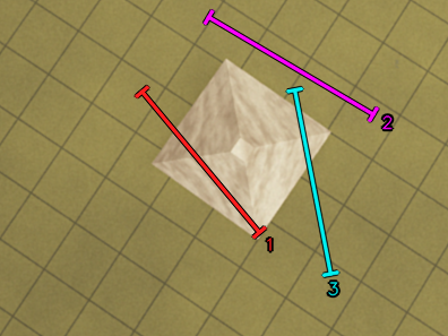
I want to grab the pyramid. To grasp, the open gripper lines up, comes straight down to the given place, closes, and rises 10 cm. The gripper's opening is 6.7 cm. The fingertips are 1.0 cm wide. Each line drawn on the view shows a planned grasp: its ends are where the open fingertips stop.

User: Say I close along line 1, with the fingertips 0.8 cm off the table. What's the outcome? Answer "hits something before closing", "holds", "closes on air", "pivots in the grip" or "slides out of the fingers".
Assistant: slides out of the fingers
